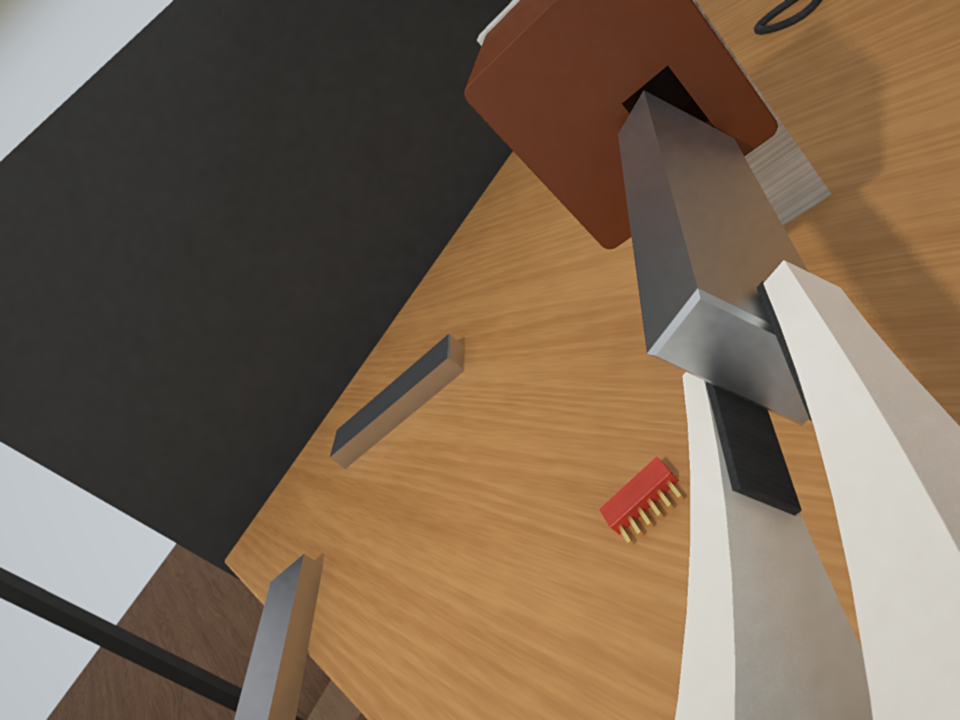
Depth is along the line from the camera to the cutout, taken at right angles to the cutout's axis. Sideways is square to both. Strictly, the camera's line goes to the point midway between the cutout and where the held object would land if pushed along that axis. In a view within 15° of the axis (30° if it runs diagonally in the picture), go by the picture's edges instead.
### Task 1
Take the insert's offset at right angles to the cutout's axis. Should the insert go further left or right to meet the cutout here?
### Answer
right

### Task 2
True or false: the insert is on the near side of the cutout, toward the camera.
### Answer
False

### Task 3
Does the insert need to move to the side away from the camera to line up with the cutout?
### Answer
No

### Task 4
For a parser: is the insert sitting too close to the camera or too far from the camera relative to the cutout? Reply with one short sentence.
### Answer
It is too far from the camera.

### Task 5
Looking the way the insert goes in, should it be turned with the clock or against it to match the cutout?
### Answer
With it

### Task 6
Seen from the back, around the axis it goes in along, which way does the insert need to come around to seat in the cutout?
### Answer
Clockwise

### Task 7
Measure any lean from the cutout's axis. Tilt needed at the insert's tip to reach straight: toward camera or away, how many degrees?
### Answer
Toward, 3°
